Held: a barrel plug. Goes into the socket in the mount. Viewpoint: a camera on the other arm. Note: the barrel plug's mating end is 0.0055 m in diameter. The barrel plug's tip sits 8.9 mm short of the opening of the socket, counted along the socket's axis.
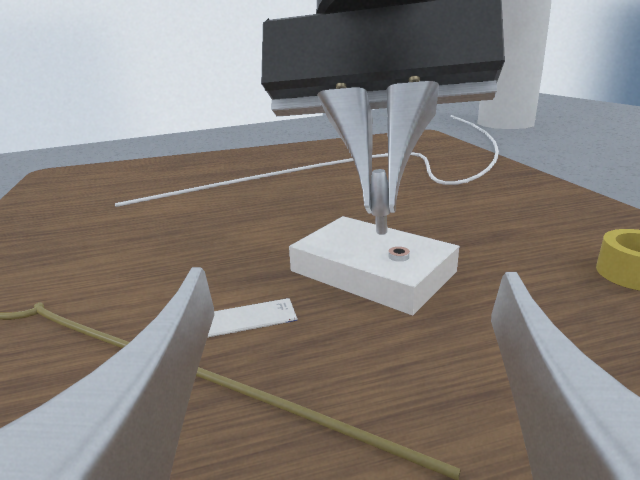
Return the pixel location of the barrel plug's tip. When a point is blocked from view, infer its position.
(381, 233)
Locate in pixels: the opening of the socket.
(399, 251)
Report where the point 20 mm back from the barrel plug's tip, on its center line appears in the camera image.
(379, 195)
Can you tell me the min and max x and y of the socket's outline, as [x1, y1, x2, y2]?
[393, 248, 405, 253]
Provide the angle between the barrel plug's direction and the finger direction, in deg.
34
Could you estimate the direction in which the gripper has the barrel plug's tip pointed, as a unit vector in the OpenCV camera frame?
[0.10, 0.90, 0.42]
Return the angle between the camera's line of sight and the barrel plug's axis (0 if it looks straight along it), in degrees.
65
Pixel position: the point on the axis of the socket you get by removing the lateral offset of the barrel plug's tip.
(399, 234)
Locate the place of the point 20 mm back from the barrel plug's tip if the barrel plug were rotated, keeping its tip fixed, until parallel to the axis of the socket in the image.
(382, 195)
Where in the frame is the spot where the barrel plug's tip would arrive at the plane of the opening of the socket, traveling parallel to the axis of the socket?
(381, 249)
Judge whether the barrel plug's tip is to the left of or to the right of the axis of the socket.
left
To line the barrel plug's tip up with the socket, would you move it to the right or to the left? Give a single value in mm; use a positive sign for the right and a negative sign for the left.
9
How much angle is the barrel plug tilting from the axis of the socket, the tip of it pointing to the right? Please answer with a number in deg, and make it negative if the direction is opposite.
4
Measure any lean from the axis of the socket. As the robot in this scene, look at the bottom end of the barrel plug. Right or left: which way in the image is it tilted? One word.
right
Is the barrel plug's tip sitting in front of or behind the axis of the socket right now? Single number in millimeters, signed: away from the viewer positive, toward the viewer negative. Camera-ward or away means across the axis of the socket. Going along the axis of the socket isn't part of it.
1
